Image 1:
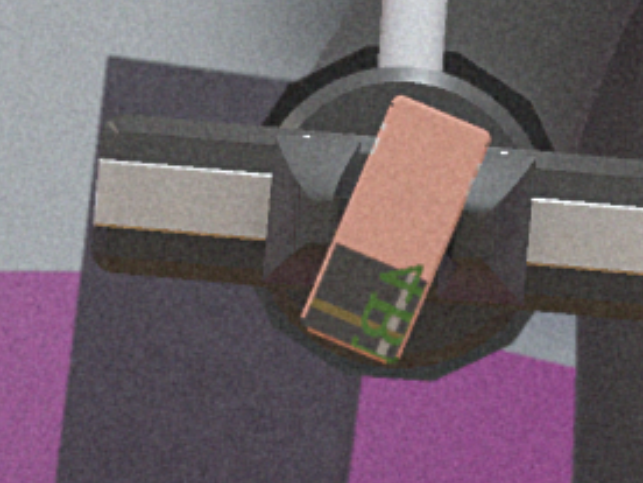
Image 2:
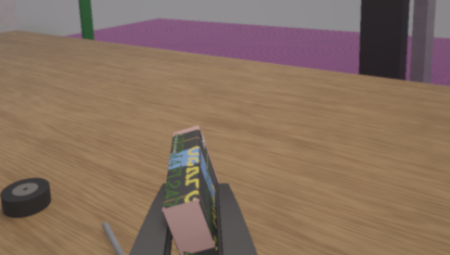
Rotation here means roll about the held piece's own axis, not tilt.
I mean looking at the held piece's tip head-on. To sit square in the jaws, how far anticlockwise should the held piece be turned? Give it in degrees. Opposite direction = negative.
18
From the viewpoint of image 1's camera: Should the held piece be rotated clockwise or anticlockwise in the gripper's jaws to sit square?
Anticlockwise
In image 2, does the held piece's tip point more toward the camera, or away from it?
Away
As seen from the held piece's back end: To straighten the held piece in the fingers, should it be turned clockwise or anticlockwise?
Clockwise
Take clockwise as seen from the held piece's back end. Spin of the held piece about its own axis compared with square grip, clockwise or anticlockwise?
Anticlockwise
